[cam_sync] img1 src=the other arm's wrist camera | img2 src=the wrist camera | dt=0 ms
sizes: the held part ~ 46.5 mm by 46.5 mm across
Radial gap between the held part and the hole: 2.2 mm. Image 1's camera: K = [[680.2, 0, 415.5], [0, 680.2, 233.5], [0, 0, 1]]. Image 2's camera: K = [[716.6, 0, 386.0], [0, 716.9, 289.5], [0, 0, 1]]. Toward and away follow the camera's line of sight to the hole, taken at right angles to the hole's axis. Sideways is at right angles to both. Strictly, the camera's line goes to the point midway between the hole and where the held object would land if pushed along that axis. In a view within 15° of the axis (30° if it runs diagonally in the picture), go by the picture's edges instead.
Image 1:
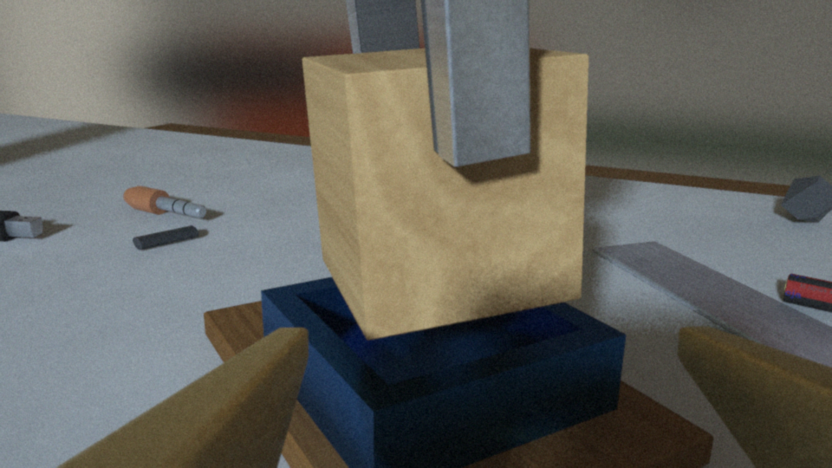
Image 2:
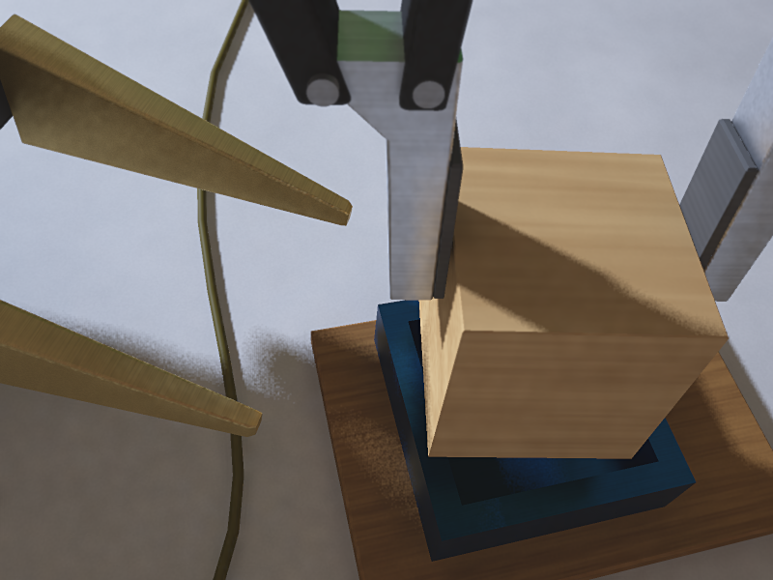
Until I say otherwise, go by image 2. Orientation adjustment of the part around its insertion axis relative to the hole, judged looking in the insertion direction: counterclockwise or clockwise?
counterclockwise
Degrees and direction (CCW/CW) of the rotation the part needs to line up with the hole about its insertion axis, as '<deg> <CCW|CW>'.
12 CCW
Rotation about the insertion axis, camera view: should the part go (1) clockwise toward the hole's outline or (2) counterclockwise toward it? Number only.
2
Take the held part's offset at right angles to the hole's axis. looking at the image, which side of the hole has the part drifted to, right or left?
left
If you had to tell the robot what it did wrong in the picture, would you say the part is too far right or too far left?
I'd say it's too far left.
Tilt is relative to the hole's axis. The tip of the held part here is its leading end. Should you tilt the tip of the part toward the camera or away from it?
away
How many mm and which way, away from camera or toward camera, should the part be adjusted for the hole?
2.6 mm away from the camera.
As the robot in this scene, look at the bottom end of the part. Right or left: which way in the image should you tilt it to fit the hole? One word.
left
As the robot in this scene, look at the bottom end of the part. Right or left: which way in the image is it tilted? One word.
right
